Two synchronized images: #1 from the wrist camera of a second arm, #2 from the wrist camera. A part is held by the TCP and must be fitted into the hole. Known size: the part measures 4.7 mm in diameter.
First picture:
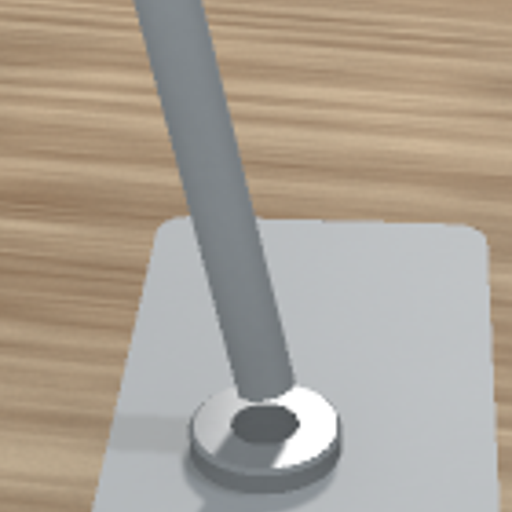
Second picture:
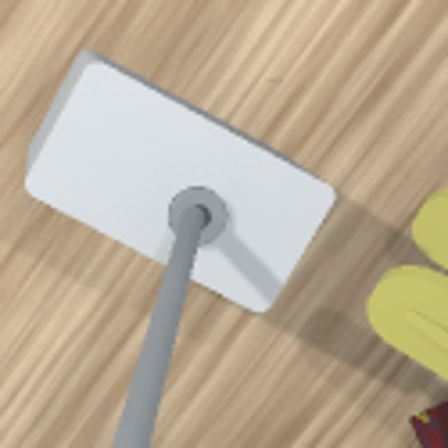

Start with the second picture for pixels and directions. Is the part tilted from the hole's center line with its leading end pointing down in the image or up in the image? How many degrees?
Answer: 7 degrees up
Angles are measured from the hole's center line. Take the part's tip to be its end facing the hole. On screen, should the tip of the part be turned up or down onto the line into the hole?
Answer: down
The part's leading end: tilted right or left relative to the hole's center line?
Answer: right
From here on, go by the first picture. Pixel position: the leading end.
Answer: (266, 387)
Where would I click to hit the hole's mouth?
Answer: (265, 424)
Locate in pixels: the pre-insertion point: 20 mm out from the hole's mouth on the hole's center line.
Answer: (260, 202)
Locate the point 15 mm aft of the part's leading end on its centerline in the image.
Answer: (221, 212)
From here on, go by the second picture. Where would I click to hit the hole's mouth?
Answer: (198, 217)
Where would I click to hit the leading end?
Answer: (193, 216)
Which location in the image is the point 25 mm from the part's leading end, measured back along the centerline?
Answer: (181, 261)
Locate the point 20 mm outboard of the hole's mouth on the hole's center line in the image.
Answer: (213, 239)
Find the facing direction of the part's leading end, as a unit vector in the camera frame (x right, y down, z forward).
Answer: [0.21, -0.35, 0.91]
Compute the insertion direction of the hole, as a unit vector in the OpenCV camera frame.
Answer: [-0.01, -0.23, 0.97]
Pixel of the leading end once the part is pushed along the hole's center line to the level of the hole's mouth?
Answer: (192, 213)
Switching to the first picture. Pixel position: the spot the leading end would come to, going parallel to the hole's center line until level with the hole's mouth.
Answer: (267, 412)
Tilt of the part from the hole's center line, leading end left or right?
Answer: right
